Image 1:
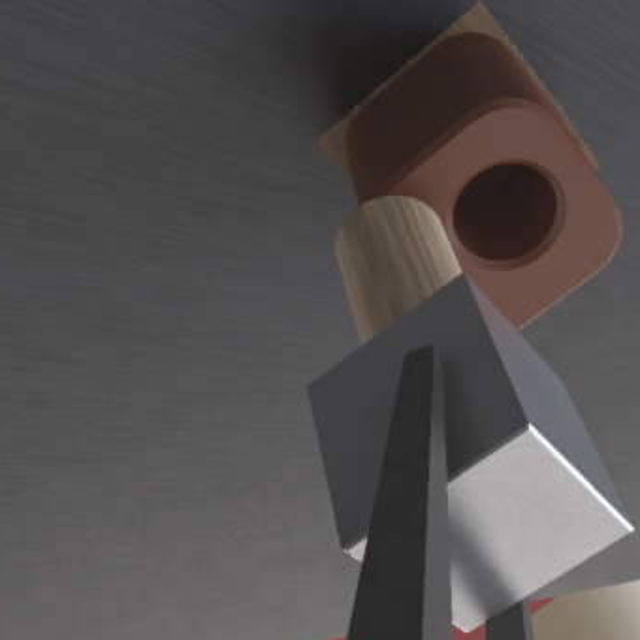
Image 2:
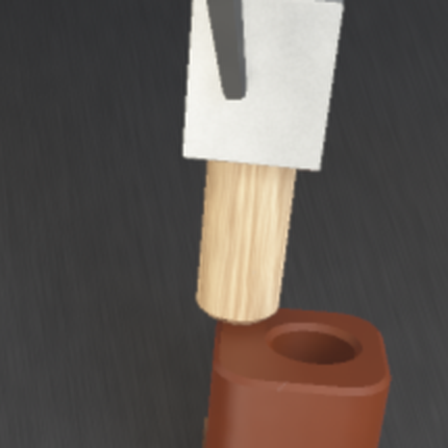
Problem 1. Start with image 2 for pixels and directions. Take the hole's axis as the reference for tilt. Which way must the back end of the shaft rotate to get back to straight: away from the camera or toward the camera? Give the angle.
Away from the camera, 4.3°

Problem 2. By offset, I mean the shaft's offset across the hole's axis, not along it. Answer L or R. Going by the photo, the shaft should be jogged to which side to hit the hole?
R

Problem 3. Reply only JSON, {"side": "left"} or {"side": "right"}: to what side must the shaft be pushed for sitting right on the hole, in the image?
{"side": "right"}

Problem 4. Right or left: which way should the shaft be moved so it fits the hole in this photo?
right

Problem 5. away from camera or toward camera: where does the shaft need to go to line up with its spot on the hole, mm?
toward camera, 13 mm

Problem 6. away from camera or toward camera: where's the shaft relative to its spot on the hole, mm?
away from camera, 13 mm
